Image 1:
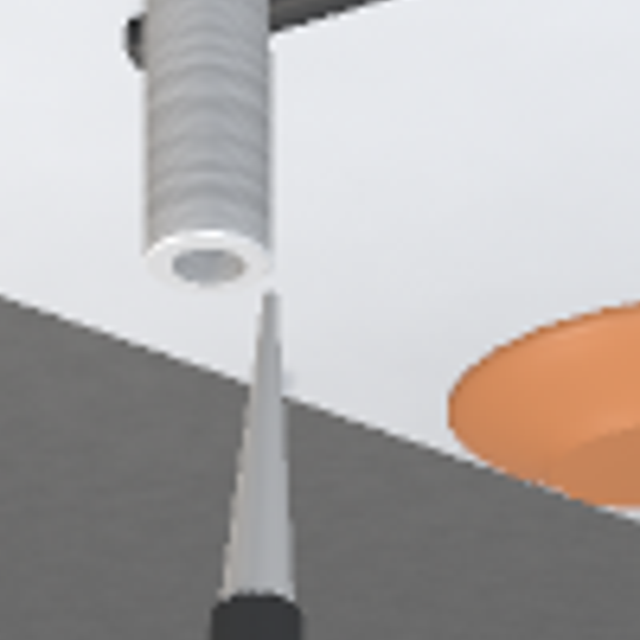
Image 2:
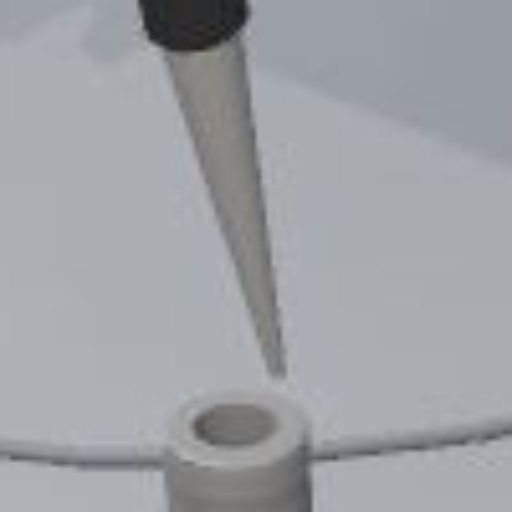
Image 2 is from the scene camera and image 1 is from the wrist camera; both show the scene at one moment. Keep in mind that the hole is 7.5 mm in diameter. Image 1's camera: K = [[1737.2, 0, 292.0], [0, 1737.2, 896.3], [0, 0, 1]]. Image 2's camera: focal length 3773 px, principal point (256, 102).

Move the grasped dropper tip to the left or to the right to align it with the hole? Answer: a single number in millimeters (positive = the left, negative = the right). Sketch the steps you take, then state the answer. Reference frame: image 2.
Tip at (278, 374), hole at (235, 425)
Gap along the axis ≈ 1.8 mm
Pushed straight in, it lands at (279, 391)
Its miss has a component of 44.5 px to the right
Scale that way ≈ 11.41 px/mm
Offset = 44.5 / 11.41 = 3.9 mm
So: 3.9
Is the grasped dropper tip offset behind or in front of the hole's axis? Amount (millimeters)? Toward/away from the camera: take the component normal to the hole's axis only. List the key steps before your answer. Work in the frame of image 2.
Image 2: tip at (278, 374), hole at (235, 425)
Image 1: tip at (270, 295), hole at (208, 266)
Let g be the gap along the axis, d the offset away from image 2's camera, and s the offset to the right in image 2
s ≈ 3.9 mm
In image 2 it looks 4.3 mm out along the axis: 0.85 g + 0.52 d = 4.3
In image 1 it looks 6.2 mm across the axis (right is positive): 0.97 d + 0.26 s = 6.2
Solving: g = 1.8 mm, d = 5.3 mm
So: 5.3 mm behind
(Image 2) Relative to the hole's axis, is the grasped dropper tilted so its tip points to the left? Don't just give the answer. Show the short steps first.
Tip at (278, 374)
30 mm back along its center line: (209, 76)
If it were straight, that would be at (267, 68)
The difference has a component of 57.9 px to the left
At about 11.83 px/mm, that's 57.9 / 11.83 = 4.9 mm
Its tail end leans asin(4.9 / 30) = 9° that way, so its tip points to the right
So: no
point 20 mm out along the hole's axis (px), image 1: (210, 460)
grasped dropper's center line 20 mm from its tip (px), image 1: (262, 473)
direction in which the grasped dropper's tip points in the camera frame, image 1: [0.03, -0.96, 0.27]
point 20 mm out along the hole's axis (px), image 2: (227, 223)
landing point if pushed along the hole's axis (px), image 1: (270, 278)
